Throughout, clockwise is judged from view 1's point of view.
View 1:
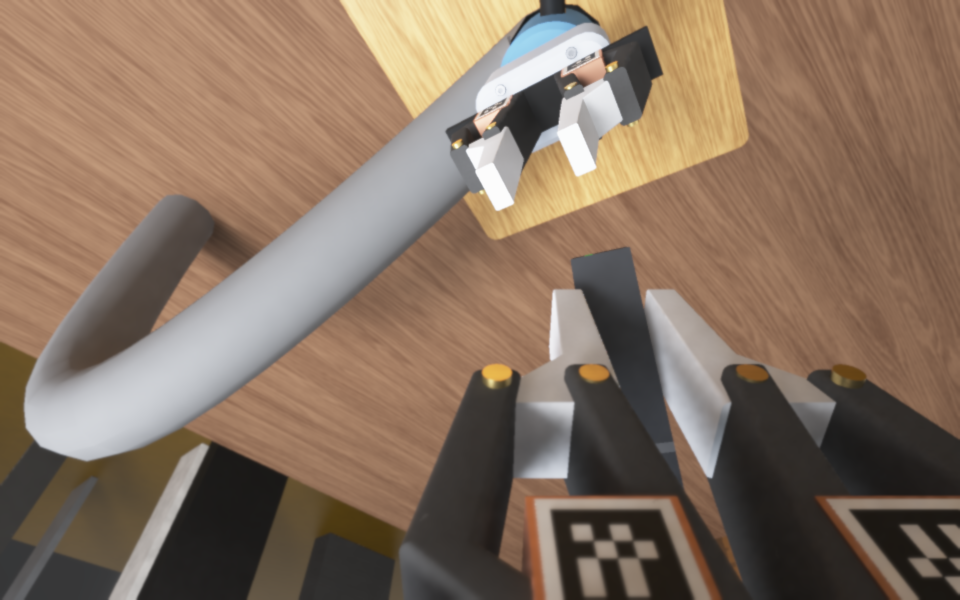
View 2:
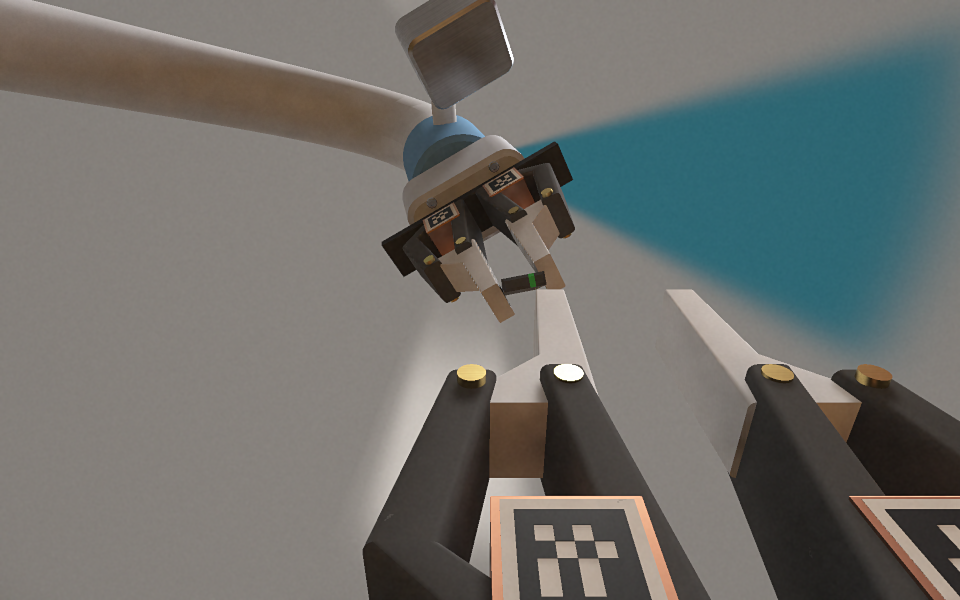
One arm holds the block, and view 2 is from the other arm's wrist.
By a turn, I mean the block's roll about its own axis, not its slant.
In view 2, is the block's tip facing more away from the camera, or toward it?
toward

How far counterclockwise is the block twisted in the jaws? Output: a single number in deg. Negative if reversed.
19

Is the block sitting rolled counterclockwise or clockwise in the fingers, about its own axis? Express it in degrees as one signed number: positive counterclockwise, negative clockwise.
19
